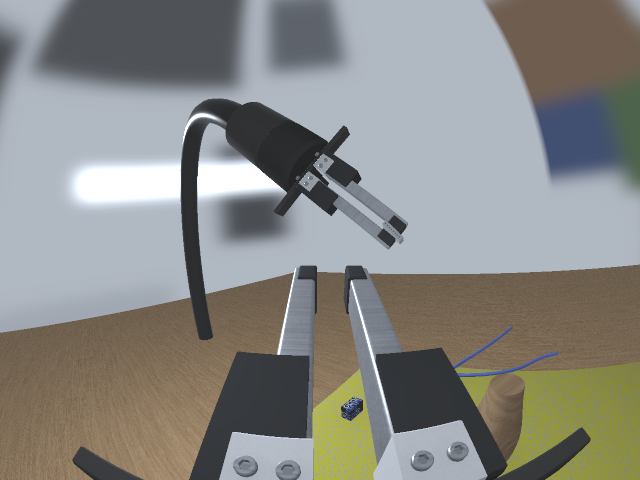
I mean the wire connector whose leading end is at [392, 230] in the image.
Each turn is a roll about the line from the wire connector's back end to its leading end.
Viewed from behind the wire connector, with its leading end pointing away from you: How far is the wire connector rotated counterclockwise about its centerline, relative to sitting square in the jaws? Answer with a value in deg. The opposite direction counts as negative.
+5.6

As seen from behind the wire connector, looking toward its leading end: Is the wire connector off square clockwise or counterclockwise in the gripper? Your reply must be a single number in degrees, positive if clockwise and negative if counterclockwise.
-5.6
